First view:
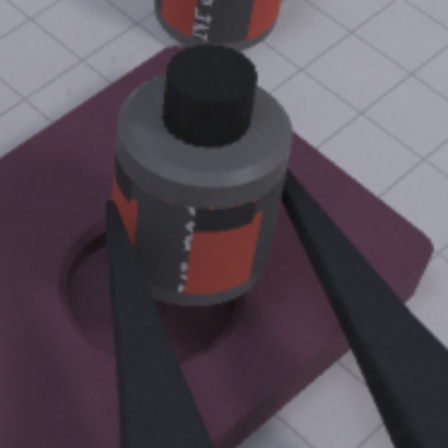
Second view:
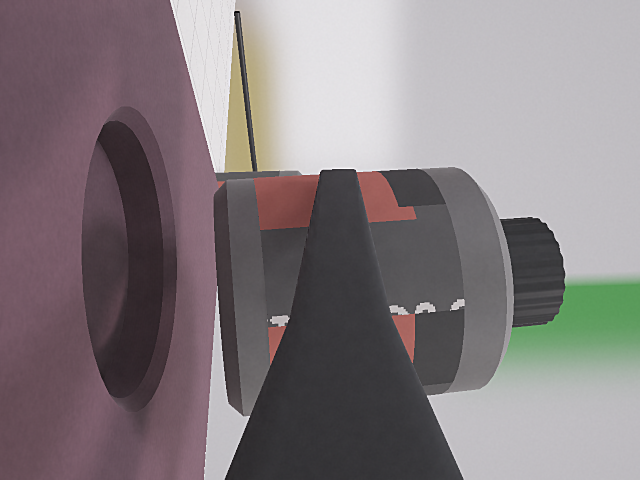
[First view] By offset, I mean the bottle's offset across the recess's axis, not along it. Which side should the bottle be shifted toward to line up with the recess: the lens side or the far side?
the lens side
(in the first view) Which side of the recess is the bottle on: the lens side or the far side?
the far side
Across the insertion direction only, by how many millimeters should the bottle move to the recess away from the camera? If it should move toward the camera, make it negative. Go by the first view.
-3.1 mm
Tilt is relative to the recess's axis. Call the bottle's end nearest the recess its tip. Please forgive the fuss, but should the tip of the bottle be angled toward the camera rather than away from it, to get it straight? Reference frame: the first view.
No
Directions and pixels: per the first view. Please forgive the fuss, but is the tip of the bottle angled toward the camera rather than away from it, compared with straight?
Yes
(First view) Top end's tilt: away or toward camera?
away
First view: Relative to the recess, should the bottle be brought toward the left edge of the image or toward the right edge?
It should be brought toward the left edge.
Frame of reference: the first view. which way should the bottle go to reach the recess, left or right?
left
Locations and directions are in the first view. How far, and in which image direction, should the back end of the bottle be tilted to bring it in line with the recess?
2° to the right
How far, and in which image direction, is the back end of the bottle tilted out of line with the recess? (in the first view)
2° to the left
